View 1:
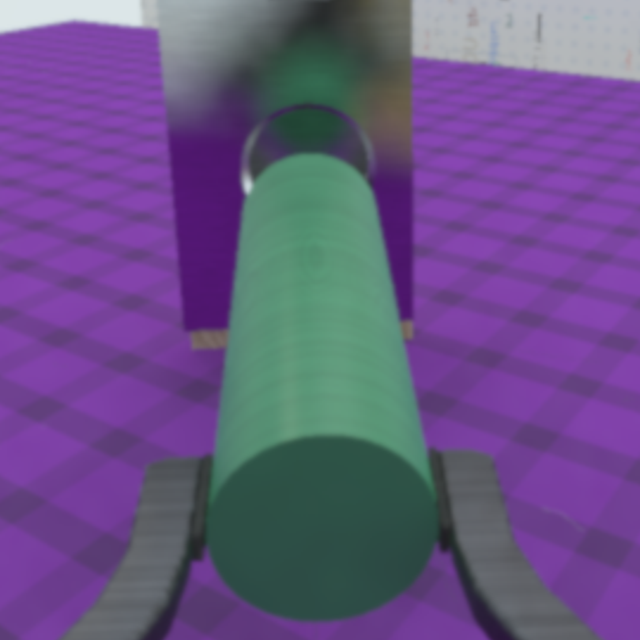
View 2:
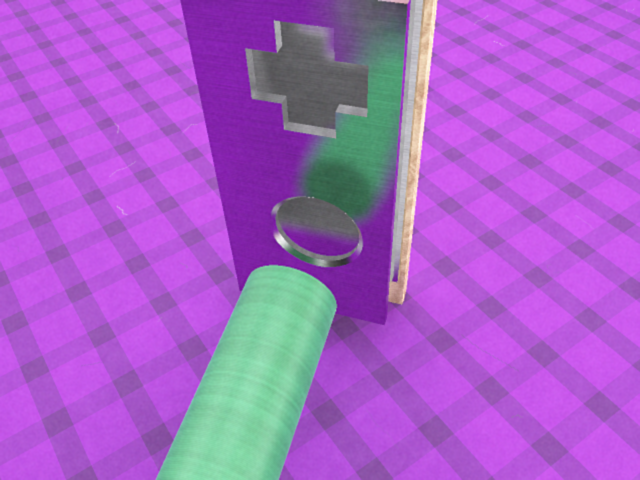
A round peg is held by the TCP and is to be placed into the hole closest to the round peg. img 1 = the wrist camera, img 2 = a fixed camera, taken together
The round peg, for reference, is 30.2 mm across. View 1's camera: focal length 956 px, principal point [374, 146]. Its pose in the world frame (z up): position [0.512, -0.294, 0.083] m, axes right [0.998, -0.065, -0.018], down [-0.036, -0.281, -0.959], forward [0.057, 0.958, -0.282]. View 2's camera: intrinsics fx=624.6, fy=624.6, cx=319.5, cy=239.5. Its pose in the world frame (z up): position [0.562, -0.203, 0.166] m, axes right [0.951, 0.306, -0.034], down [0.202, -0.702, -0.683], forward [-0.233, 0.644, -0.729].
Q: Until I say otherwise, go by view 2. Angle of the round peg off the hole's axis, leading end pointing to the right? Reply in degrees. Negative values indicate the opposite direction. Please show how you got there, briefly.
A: Leading end at [291, 295]
50 mm back along its center line: [234, 439]
If it were straight, that would be at [230, 434]
The difference has a component of 5.9 px to the right
At about 3.64 px/mm, that's 5.9 / 3.64 = 1.6 mm
Its tail end leans asin(1.6 / 50) = 2° that way, so its leading end points to the left
So: -2
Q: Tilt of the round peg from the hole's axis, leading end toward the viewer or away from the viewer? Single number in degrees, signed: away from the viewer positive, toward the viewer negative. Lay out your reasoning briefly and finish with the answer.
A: If it were straight, the round peg would be seen about 56° from end-on
It's seen about 59° from end-on
Its tail end leans 59 - 56 = 3° away from the viewer, so its leading end points toward the viewer
So: -3
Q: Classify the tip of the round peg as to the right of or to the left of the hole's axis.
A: Right
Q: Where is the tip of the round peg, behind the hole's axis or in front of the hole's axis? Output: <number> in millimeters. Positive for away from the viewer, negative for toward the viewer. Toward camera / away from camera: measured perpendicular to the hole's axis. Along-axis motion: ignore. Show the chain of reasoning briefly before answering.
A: View 2: leading end at [291, 295], hole at [315, 233]
View 1: leading end at [310, 215], hole at [308, 168]
Let g be the gap along the axis, d the offset away from view 2's camera, and s the offset to the right in view 2
s ≈ 1.2 mm
In view 2 it looks 21.4 mm out along the axis: 0.76 g + 0.65 d = 21.4
In view 1 it looks 10.8 mm out along the axis: 0.3 g + 0.92 d + 0.26 s = 10.8
Solving: g = 25.5 mm, d = 3.1 mm
So: 3.1
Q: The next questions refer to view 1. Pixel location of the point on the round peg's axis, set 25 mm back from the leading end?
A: [312, 265]
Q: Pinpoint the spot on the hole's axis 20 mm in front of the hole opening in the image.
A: [308, 194]
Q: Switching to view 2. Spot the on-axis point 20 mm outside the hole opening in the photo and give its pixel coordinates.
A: [296, 276]
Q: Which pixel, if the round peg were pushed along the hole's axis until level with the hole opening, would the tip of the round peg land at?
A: [316, 240]
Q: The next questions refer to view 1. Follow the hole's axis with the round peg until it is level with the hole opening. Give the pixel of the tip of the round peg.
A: [309, 180]
